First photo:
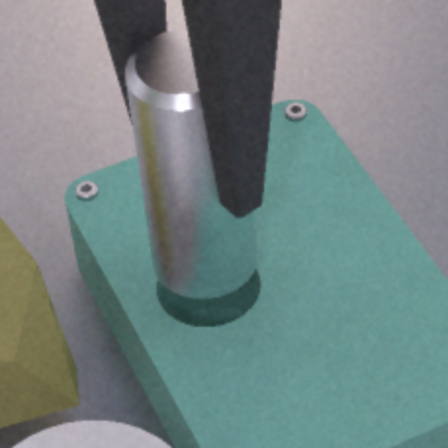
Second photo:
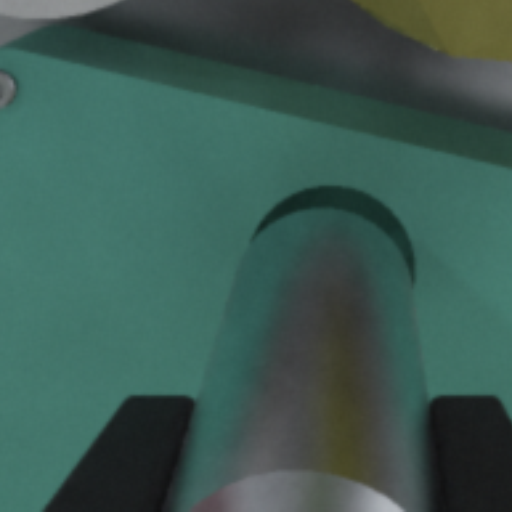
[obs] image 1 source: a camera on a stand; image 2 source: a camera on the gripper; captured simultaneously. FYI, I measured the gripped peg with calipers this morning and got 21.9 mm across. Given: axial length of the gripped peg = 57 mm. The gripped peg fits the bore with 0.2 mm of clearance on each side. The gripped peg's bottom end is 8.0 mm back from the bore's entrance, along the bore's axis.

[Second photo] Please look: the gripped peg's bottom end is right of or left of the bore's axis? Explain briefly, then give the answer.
Tip at (323, 292), bore at (330, 270)
Gap along the axis ≈ 8.0 mm
Pushed straight in, it lands at (325, 266)
Its miss has a component of 5.8 px left
Scale that way ≈ 7.69 px/mm
Offset = 5.8 / 7.69 = 0.8 mm
Answer: left

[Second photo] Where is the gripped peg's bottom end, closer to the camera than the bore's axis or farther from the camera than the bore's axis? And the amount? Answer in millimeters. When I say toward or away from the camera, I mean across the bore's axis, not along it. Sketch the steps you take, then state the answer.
The second photo: tip at (323, 292), bore at (330, 270)
The first photo: tip at (205, 264), bore at (208, 285)
Let g be the gap along the axis, d the offset away from the second photo's camera, and s the offset to the right in the second photo
s ≈ -0.8 mm
In the second photo it looks 2.5 mm out along the axis: 0.36 g + 0.93 d + 0.01 s = 2.5
In the first photo it looks 4.5 mm out along the axis: 0.65 g + 0.37 d + 0.67 s = 4.5
Solving: g = 8.0 mm, d = -0.4 mm
Answer: closer, 0.4 mm
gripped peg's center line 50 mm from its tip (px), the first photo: (186, 89)
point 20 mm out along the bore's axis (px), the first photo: (201, 222)
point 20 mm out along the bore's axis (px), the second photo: (326, 341)
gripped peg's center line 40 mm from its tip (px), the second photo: (307, 493)
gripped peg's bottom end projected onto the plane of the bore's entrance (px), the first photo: (208, 289)
